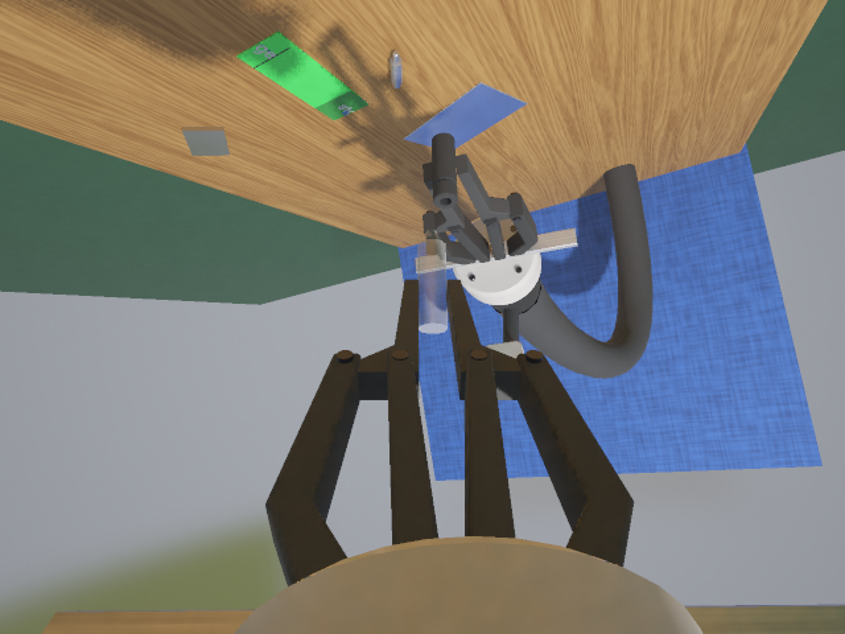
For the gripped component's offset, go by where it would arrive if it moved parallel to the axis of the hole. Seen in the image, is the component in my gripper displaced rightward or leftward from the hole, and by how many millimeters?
Leftward, 6.5 mm
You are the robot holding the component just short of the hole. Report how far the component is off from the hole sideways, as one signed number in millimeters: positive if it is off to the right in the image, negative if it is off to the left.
-6.5 mm
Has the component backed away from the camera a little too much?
No
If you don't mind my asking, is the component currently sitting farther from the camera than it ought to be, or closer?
closer
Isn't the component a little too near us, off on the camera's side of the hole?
Yes
